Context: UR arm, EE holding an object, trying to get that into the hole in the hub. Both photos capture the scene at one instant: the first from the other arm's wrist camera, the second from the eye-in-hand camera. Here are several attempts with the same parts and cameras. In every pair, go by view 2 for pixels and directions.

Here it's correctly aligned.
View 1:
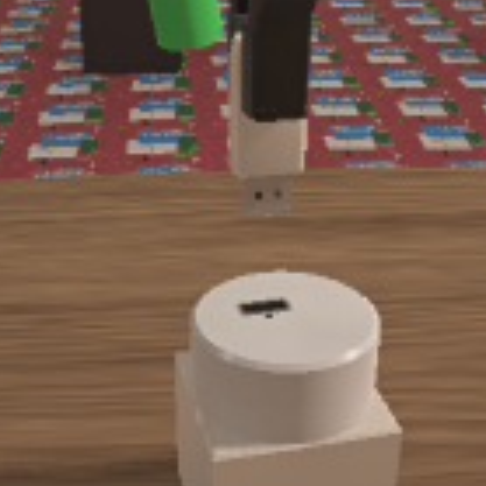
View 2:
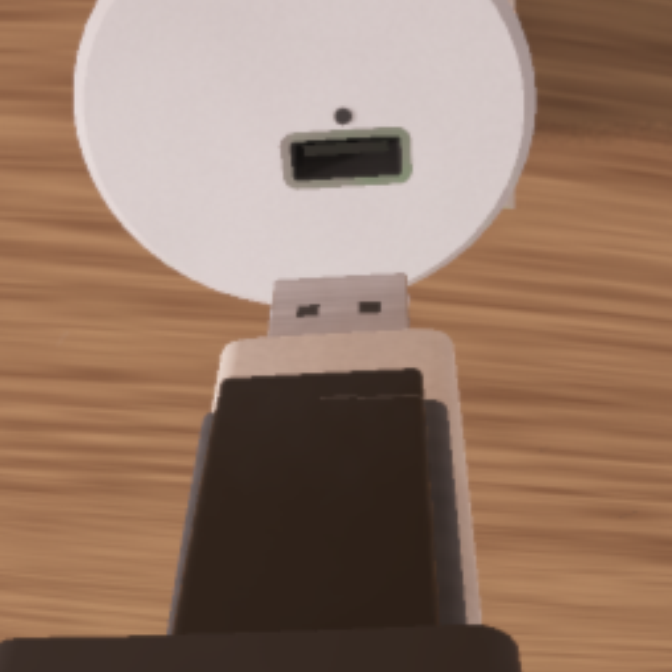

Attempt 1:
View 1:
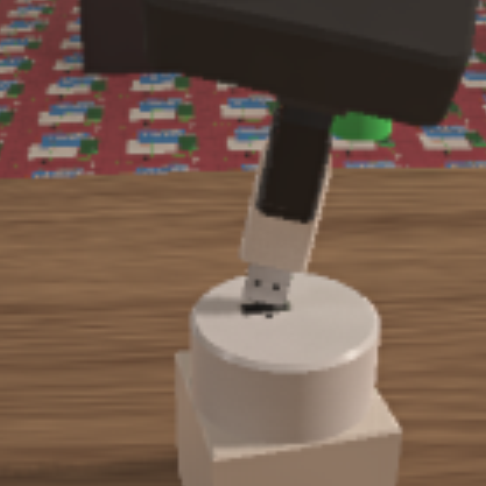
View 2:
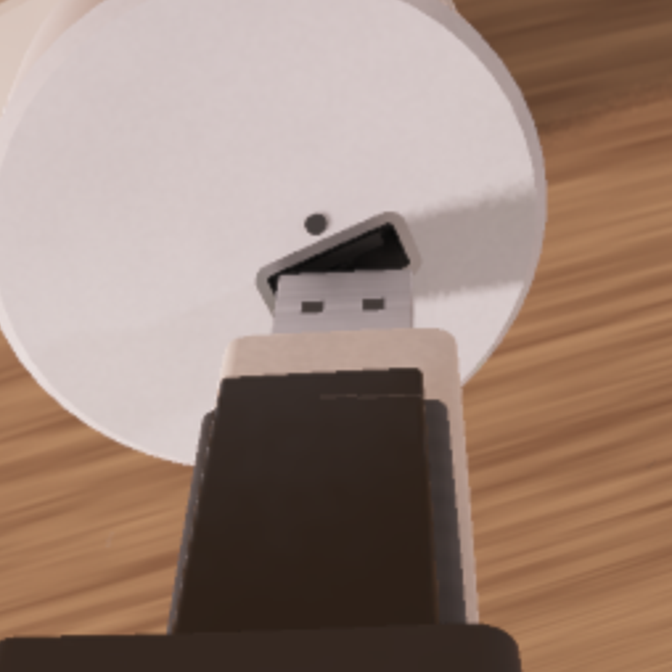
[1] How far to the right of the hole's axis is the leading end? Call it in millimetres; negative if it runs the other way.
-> +0.1

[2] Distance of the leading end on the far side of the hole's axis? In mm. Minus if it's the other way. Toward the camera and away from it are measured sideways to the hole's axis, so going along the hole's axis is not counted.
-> +1.6

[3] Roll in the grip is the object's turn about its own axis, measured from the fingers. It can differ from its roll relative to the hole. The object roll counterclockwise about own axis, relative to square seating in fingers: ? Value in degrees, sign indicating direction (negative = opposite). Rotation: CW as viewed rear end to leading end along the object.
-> 0

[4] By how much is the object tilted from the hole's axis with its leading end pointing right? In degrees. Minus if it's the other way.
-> +12
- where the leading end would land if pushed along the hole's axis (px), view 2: (344, 284)

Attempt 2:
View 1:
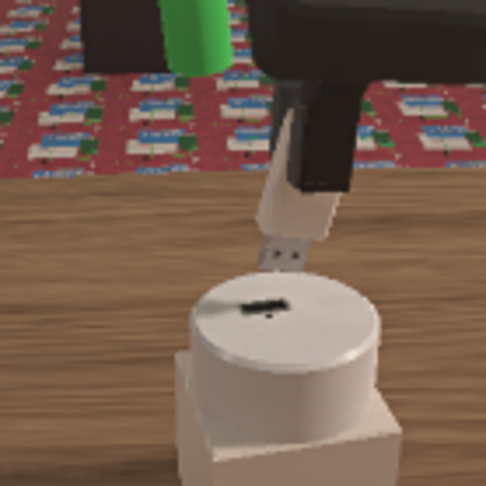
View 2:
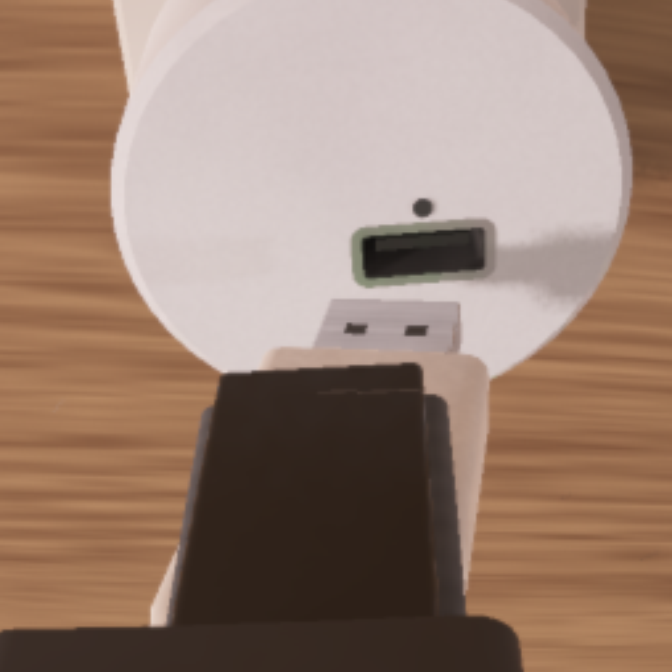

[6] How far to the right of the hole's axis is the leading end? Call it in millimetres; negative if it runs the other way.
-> -3.8

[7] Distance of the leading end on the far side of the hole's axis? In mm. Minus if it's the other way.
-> -0.7

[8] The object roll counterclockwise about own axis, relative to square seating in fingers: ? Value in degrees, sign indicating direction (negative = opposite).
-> 0

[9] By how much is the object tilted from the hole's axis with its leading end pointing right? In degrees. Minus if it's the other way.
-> +12
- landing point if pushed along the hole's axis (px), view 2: (386, 253)
